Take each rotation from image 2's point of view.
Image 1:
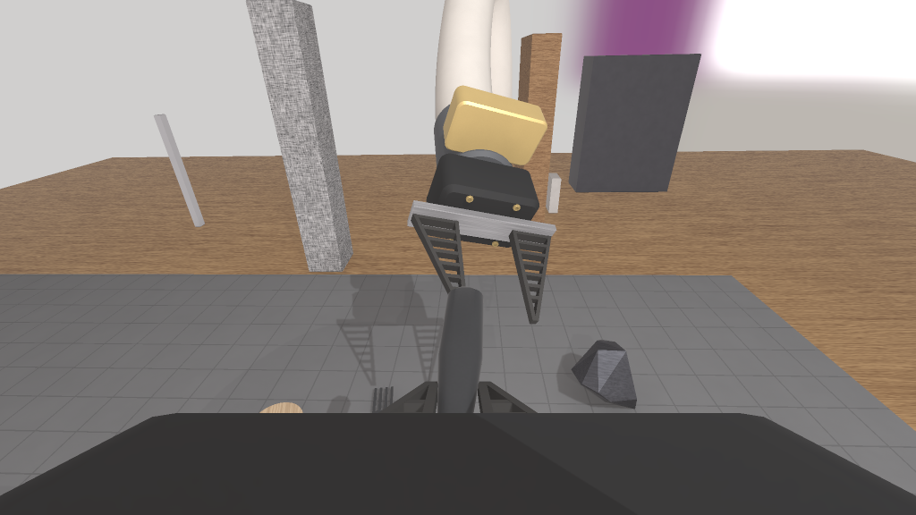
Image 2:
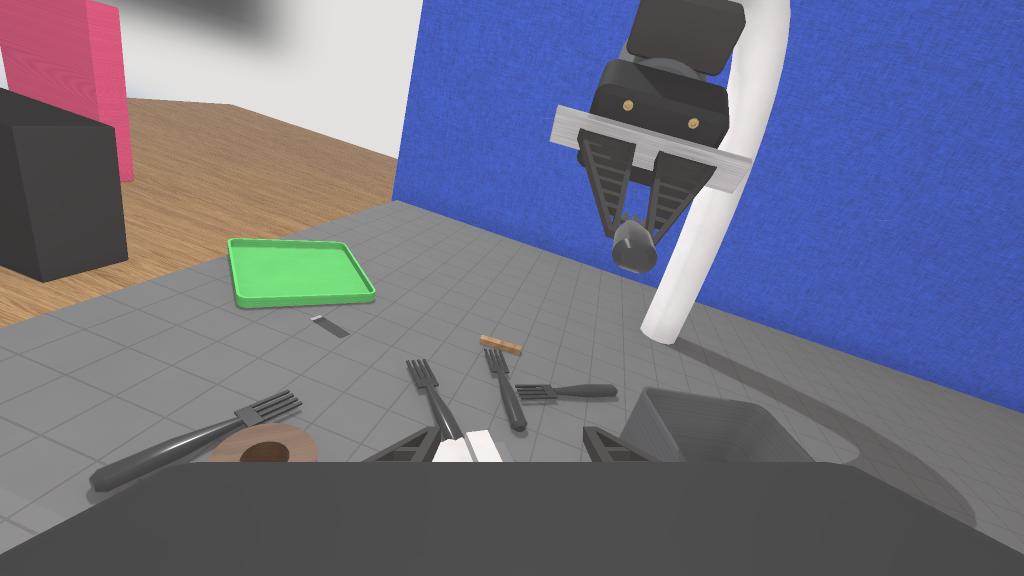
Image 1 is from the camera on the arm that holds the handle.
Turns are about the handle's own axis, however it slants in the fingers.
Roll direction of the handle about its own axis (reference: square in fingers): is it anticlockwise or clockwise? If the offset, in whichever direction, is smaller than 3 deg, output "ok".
ok

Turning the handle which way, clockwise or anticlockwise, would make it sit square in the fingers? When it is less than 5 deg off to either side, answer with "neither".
neither
